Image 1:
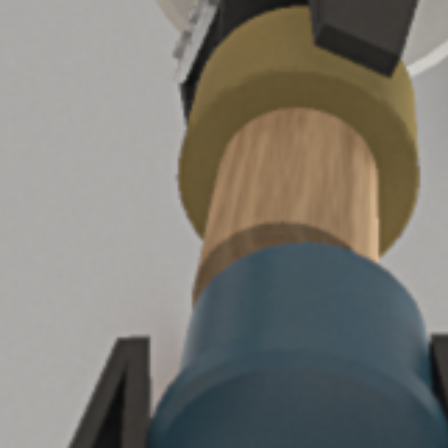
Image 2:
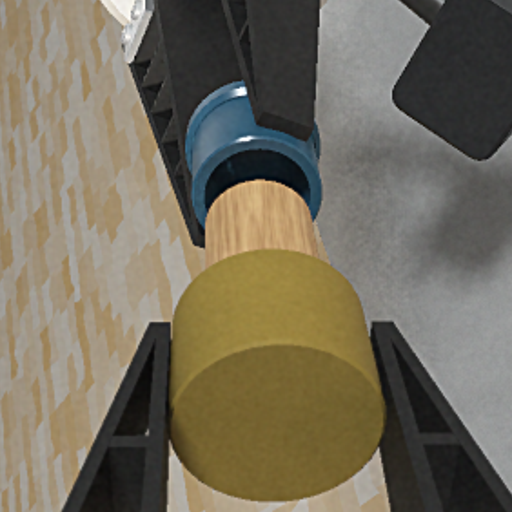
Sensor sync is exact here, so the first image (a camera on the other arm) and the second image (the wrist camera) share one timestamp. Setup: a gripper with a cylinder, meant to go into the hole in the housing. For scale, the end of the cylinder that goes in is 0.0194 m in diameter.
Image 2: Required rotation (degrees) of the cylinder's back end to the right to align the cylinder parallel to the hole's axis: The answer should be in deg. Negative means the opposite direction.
0
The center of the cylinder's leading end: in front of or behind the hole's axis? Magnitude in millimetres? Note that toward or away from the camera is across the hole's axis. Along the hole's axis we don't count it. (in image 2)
behind, 3 mm
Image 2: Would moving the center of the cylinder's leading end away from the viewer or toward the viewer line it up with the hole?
toward
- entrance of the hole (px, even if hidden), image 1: (306, 347)
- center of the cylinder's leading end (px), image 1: (284, 304)
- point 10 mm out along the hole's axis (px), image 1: (309, 299)
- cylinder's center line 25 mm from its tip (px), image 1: (295, 201)
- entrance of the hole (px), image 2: (257, 197)
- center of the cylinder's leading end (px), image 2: (258, 227)
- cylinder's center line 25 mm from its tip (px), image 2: (266, 307)
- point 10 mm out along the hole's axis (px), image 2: (259, 224)
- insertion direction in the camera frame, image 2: [-0.02, -0.57, 0.82]
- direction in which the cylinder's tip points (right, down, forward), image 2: [-0.02, -0.57, 0.82]
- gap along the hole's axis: 6 mm
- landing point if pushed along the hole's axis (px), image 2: (257, 210)
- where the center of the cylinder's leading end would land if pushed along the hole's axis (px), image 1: (281, 336)
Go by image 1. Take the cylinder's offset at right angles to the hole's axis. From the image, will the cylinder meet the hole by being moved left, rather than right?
No
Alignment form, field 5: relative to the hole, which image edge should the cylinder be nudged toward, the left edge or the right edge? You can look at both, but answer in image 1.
Right edge
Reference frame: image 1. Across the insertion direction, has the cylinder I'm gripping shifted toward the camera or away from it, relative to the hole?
It has shifted toward the camera.
